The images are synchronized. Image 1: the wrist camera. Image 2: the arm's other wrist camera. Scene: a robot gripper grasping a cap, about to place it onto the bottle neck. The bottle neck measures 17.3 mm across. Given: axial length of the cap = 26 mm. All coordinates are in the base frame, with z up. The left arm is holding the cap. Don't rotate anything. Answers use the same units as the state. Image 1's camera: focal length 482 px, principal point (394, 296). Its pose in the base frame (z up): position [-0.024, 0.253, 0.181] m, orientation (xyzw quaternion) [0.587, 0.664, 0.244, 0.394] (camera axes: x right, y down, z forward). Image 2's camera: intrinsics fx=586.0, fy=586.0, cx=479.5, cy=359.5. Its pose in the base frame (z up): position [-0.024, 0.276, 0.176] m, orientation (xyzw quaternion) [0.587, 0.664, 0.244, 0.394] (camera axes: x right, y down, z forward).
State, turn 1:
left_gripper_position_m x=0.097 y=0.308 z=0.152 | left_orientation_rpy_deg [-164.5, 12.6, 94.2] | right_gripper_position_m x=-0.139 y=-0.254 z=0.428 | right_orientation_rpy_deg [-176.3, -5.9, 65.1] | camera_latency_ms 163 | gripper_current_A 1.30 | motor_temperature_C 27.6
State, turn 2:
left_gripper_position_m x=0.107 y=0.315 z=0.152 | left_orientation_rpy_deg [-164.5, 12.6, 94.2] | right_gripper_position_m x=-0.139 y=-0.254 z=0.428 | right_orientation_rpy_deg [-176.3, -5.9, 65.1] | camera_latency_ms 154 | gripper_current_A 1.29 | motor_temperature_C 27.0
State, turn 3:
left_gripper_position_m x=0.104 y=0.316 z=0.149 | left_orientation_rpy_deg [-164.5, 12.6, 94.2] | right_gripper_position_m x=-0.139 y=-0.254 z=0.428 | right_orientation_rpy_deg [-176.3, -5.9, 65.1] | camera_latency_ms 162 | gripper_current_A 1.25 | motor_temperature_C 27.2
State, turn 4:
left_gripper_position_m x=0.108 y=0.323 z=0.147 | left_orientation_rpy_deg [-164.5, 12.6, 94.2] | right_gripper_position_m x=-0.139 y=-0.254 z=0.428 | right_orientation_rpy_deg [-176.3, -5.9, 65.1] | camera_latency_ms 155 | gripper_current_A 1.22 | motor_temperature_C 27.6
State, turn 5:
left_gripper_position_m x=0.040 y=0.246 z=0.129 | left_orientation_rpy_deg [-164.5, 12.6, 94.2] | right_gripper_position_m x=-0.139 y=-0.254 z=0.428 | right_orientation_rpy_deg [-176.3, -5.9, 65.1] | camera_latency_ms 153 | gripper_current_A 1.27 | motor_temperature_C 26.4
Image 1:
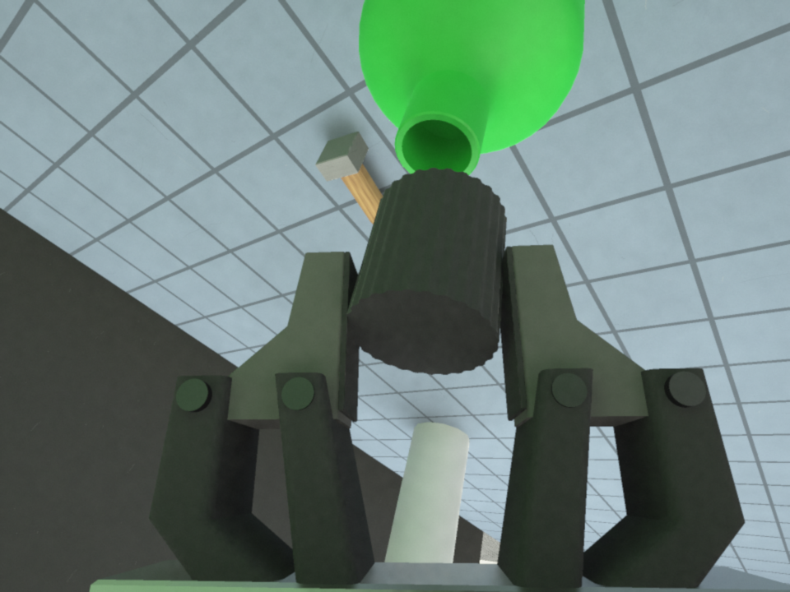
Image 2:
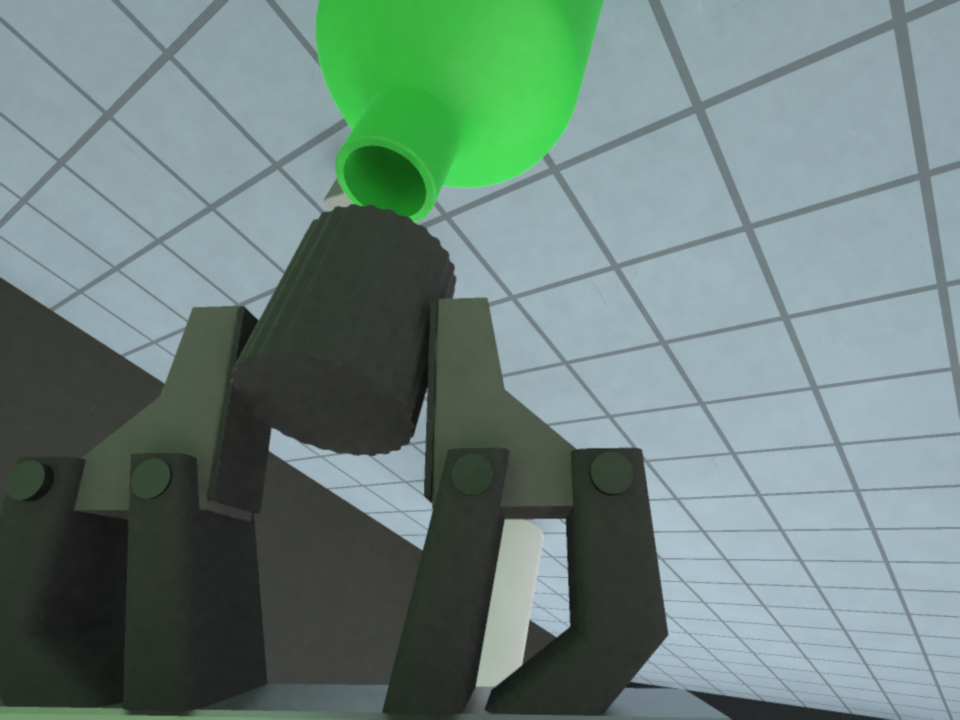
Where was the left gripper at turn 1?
x=0.097 y=0.308 z=0.152
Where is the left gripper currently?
x=0.040 y=0.246 z=0.129
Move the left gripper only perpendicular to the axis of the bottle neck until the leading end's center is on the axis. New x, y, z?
x=0.037 y=0.242 z=0.129
